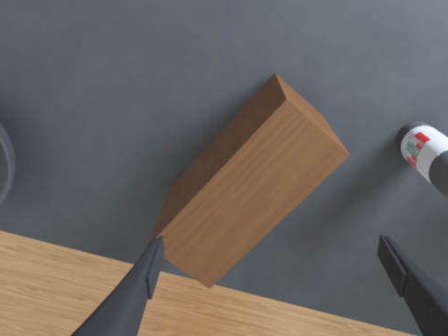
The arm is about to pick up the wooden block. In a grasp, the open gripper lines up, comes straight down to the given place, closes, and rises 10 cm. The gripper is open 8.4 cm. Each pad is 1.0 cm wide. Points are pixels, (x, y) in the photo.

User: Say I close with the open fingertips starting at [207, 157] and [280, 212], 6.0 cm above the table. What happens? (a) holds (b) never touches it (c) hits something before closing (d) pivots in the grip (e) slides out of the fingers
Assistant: a
